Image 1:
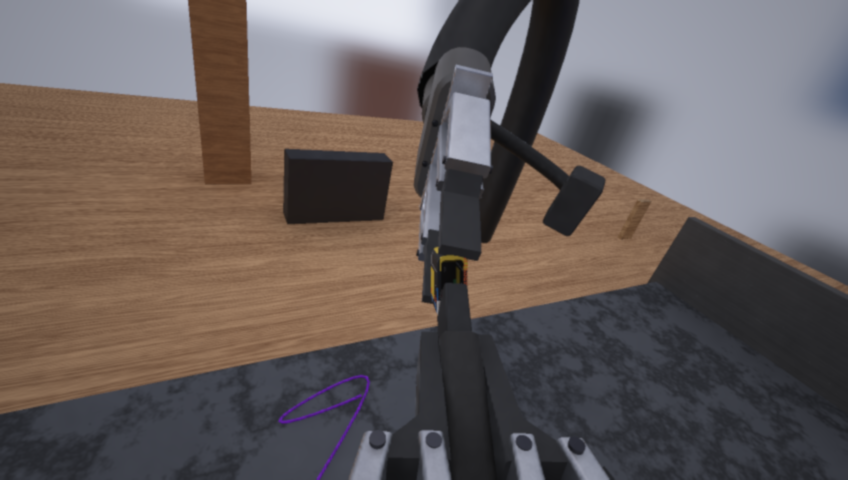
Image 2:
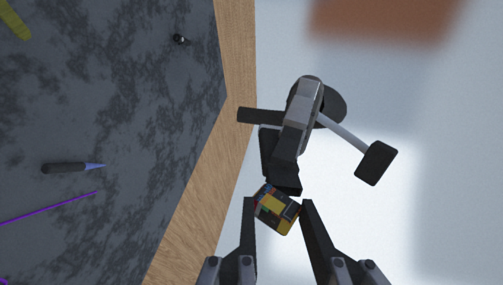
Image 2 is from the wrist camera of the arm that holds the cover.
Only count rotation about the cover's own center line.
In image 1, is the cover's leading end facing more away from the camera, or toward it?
Toward
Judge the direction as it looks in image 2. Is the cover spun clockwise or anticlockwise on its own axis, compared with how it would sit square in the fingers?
Clockwise
